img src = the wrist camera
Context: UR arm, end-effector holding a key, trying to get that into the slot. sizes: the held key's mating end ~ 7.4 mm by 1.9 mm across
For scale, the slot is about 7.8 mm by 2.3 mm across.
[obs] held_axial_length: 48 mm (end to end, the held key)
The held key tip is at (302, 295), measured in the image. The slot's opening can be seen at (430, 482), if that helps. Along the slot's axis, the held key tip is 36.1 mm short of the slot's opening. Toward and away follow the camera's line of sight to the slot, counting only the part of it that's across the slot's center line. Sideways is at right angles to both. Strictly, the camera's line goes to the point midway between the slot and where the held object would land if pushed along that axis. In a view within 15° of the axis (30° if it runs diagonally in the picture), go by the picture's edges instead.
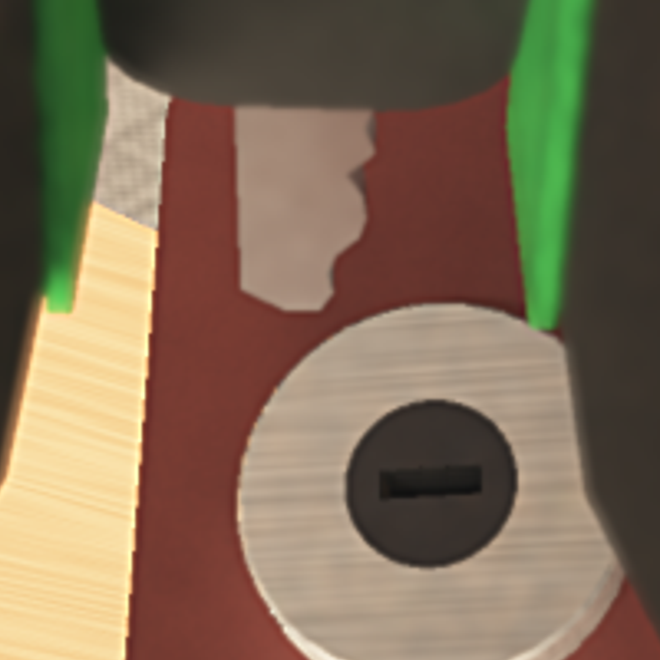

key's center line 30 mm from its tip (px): (309, 62)
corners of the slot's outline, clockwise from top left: (380, 470), (481, 464), (481, 493), (380, 499)
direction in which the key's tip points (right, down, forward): [-0.02, 0.54, 0.84]
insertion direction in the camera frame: [0.20, 0.60, 0.78]
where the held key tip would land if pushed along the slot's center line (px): (401, 513)

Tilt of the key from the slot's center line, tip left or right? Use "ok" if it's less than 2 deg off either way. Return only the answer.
left

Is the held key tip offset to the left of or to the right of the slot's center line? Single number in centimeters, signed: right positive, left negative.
-0.30

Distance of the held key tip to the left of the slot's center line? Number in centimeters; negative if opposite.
0.30

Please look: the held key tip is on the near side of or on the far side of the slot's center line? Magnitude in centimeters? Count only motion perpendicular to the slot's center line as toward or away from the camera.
near side, 0.13 cm

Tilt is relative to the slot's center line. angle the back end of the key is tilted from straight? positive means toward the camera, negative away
+9°

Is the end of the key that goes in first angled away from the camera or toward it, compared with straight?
away
